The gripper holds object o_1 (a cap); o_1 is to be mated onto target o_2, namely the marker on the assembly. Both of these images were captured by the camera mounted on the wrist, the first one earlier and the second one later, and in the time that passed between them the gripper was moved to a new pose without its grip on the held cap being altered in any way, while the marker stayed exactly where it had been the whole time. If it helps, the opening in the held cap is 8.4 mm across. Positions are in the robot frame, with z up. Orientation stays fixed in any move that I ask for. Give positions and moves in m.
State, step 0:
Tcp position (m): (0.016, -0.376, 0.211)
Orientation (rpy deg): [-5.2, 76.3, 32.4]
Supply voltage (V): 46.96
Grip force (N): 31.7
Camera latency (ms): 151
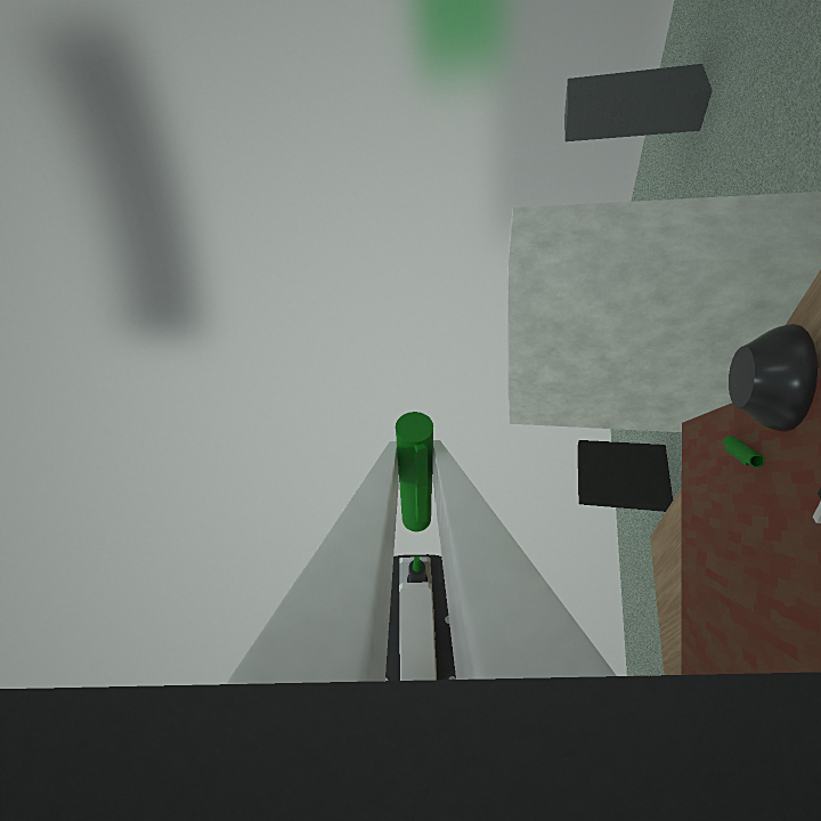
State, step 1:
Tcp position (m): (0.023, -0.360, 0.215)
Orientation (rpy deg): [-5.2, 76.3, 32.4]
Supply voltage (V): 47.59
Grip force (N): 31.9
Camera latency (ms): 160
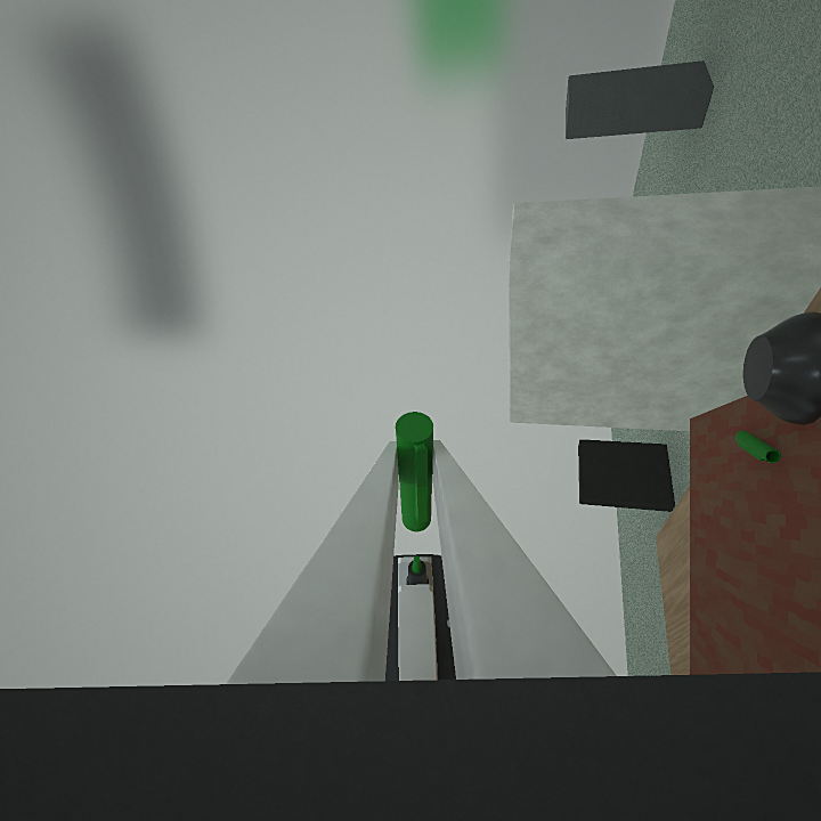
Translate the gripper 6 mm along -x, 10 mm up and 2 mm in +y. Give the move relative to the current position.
(-0.006, 0.002, 0.010)
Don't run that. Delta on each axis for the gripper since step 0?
(0.007, 0.016, 0.004)
